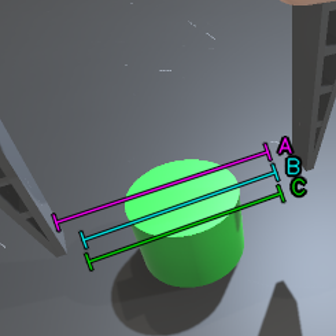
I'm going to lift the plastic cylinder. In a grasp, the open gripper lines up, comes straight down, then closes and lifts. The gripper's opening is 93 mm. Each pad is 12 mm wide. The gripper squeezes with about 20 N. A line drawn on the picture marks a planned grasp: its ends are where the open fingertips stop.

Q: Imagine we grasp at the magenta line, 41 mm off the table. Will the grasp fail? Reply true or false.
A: true
